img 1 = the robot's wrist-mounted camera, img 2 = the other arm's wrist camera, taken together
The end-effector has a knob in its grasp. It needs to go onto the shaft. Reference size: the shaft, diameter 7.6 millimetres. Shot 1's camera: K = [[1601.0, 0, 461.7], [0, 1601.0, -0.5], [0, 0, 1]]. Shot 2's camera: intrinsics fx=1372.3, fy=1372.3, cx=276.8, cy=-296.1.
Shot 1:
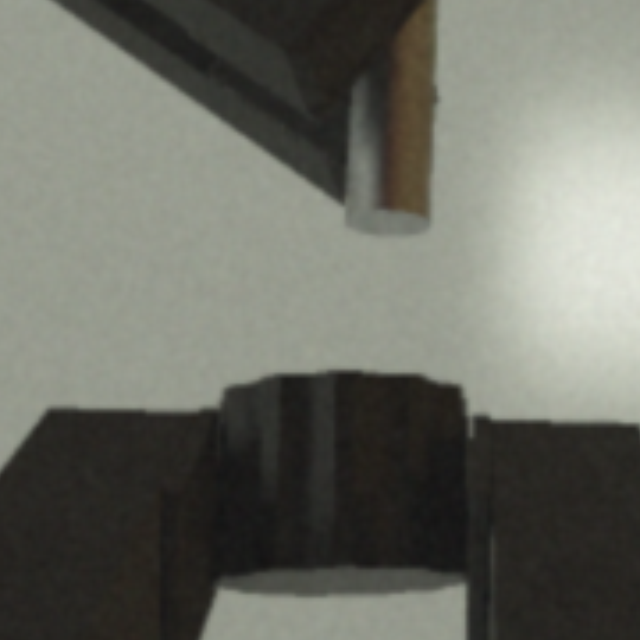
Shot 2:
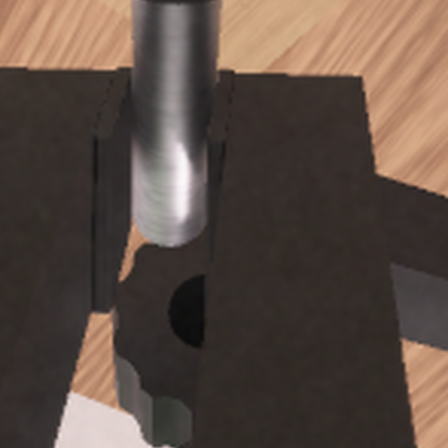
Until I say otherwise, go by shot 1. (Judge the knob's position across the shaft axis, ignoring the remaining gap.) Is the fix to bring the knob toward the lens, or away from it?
Away from the lens, 3.7 mm.
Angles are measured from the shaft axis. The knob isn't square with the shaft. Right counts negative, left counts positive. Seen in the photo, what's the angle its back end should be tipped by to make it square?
3°
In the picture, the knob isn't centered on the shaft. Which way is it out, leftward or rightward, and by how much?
Leftward, 2.9 mm
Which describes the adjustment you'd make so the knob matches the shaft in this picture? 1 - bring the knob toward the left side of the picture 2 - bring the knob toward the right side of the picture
2
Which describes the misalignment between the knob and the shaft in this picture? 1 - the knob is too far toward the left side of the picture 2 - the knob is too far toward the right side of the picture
1
